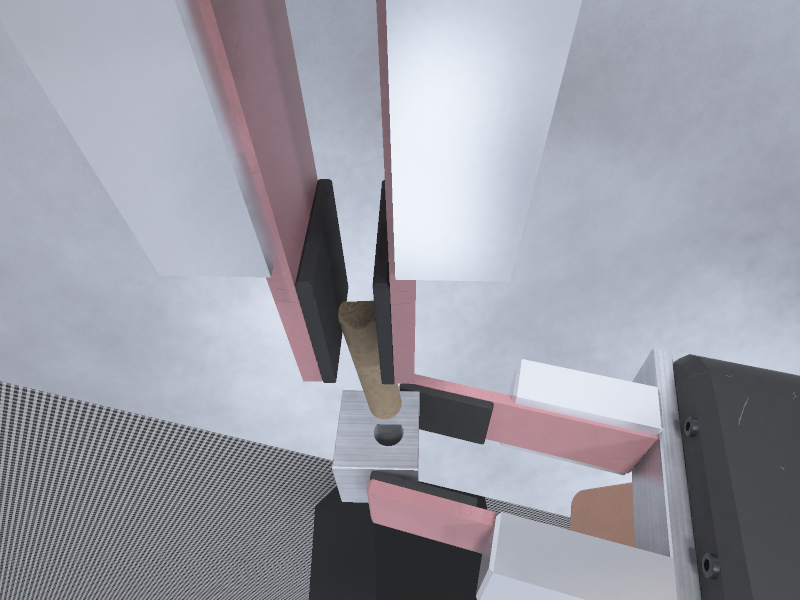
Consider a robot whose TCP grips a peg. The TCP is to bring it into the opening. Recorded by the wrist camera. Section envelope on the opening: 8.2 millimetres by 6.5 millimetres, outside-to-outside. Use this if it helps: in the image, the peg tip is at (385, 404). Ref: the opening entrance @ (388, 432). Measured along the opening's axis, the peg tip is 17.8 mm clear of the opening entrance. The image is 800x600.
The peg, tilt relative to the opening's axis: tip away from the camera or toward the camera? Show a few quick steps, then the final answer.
Tip at (385, 404)
30 mm back along its center line: (365, 336)
If it were straight, that would be at (378, 325)
The difference has a component of 9.0 px toward the camera
At about 3.95 px/mm, that's 9.0 / 3.95 = 2.3 mm
Its rear end leans asin(2.3 / 30) = 4° that way, so its tip points away from the camera
Answer: away

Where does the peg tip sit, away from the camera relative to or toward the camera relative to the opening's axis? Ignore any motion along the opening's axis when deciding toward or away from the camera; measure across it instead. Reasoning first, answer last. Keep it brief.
Tip at (385, 404), opening at (388, 432)
Gap along the axis ≈ 17.8 mm
Pushed straight in, it lands at (388, 438)
Its miss has a component of 6.4 px toward the camera
Scale that way ≈ 3.38 px/mm
Offset = 6.4 / 3.38 = 1.9 mm
Answer: toward

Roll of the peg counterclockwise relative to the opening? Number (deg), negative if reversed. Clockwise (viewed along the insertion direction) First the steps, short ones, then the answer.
Across its tip, its midline runs from (369, 404) to (401, 404)
Matched to the opening, that would run from (369, 404) to (401, 404)
So it's rolled about 0°
Answer: 0

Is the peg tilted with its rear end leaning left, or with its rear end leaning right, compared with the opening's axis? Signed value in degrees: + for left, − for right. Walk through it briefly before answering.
Tip at (385, 404)
30 mm back along its center line: (365, 336)
If it were straight, that would be at (378, 325)
The difference has a component of 13.7 px left
At about 5.13 px/mm, that's 13.7 / 5.13 = 2.7 mm
Its rear end leans asin(2.7 / 30) = 5° that way, so its tip points right
Answer: 5
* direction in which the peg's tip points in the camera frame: [0.10, 0.60, 0.79]
